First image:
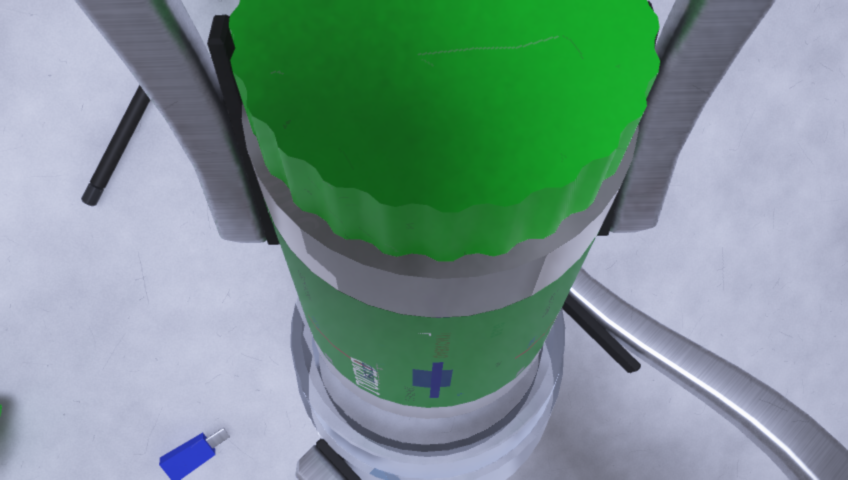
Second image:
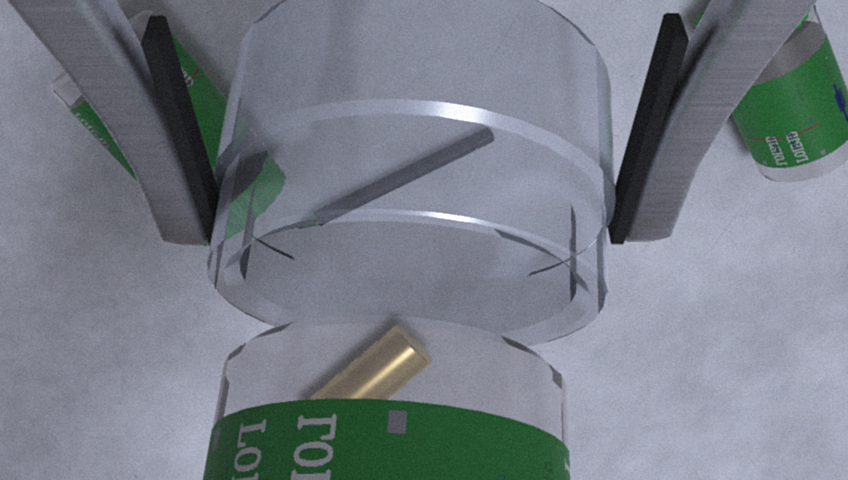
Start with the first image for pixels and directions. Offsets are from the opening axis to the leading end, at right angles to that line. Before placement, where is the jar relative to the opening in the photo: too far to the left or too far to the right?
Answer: It's too far to the right.
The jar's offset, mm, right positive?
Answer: 0.7 mm
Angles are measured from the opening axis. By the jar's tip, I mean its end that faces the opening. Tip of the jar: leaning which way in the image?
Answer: Left
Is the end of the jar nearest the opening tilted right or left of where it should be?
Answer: left
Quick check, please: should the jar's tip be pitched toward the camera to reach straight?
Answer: Yes
